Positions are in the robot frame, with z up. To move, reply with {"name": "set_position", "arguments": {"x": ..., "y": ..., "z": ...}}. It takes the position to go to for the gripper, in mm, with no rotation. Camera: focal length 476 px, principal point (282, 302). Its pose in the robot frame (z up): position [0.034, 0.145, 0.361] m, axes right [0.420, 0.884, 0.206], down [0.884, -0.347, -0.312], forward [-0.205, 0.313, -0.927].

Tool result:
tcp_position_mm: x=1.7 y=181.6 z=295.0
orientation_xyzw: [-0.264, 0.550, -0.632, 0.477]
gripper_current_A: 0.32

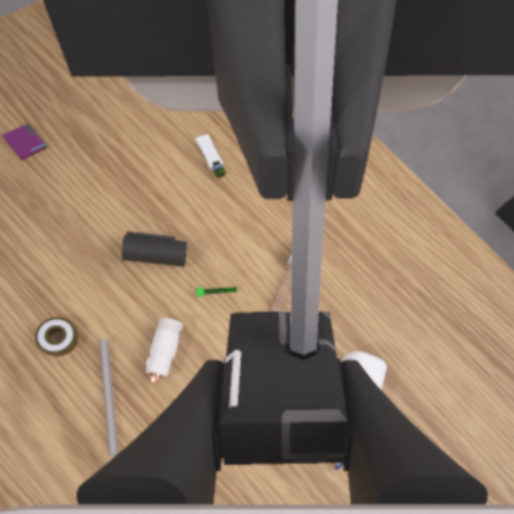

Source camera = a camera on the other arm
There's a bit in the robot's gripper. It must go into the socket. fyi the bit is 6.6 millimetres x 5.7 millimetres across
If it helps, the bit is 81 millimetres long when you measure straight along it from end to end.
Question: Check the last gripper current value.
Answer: 0.32 A
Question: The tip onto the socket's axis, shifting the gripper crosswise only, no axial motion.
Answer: {"name": "set_position", "arguments": {"x": 1.7, "y": 181.4, "z": 295.0}}
